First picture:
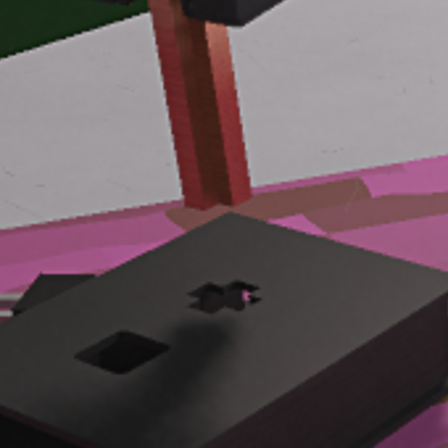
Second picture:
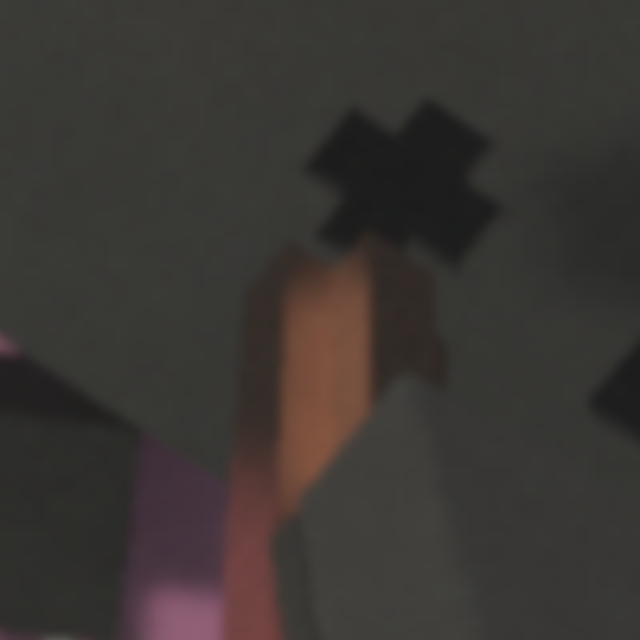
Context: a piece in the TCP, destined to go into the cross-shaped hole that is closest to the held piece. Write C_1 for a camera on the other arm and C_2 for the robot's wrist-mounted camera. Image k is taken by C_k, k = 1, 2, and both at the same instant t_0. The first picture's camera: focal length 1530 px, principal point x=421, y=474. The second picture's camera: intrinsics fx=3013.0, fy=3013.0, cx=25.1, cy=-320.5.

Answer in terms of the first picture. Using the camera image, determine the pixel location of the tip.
x=218, y=196
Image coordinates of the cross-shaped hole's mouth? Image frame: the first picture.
x=223, y=296
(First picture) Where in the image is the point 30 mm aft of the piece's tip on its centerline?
x=190, y=28
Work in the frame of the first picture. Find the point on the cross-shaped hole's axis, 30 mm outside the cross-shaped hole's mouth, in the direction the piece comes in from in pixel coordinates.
x=206, y=137
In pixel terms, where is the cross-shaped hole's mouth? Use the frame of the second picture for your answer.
x=405, y=191
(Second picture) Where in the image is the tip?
x=344, y=317
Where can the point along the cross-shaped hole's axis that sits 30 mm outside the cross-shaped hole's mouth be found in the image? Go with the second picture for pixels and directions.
x=407, y=428
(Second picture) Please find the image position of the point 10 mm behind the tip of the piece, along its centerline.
x=343, y=409
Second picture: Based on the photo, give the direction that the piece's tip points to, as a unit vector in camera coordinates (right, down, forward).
[0.10, -0.35, 0.93]
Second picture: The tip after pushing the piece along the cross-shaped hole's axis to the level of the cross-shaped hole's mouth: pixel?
x=348, y=187
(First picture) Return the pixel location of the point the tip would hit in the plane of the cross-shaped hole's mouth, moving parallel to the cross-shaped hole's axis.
x=227, y=287
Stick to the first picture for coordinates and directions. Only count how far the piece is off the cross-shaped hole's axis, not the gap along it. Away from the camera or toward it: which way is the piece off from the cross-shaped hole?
away
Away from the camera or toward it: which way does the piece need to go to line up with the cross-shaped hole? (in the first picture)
toward
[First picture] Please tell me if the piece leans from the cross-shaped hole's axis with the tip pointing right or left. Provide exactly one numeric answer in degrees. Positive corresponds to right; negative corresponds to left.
3.0
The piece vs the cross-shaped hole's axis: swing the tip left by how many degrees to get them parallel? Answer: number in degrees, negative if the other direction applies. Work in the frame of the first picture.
3.0
